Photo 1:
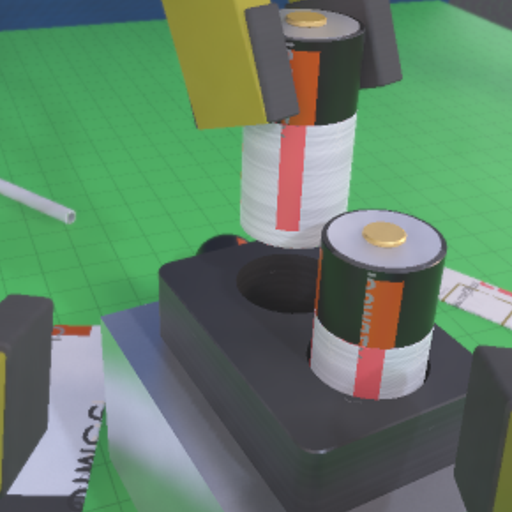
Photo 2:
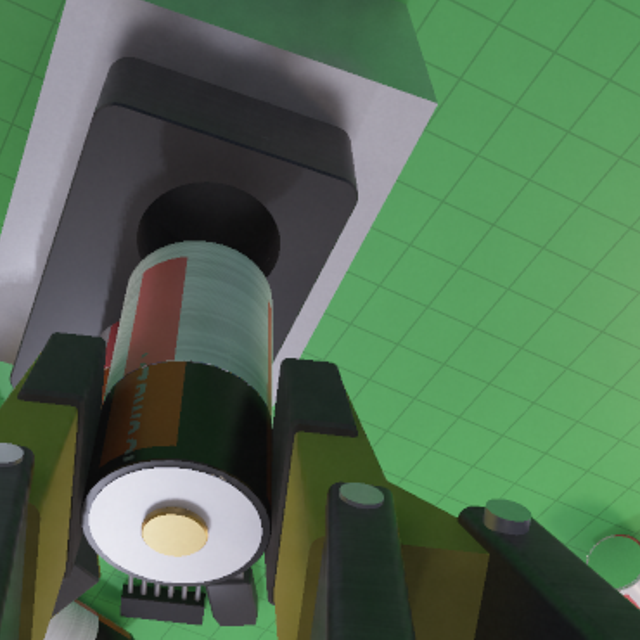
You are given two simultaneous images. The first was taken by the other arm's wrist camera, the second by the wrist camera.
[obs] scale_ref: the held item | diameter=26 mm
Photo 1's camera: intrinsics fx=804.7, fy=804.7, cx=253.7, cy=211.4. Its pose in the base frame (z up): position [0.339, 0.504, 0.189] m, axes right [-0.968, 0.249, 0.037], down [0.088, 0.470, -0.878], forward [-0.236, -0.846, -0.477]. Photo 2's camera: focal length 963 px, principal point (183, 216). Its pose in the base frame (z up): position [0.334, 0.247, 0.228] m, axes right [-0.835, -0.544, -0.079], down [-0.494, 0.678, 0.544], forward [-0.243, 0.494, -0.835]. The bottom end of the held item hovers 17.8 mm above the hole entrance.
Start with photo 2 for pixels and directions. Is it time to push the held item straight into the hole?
Yes. It's lined up and straight, so guide it straight in.
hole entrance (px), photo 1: (289, 282)
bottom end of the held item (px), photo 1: (292, 222)
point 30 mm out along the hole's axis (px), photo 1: (297, 177)
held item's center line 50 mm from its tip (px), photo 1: (305, 22)
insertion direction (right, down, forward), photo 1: [-0.04, 0.88, 0.48]
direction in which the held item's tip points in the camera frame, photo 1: [-0.04, 0.88, 0.48]
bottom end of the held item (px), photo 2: (199, 299)
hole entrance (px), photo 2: (208, 243)
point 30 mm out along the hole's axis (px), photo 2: (197, 345)
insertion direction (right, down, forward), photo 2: [0.08, -0.54, 0.84]
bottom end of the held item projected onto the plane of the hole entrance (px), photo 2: (205, 243)
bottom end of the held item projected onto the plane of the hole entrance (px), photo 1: (288, 282)
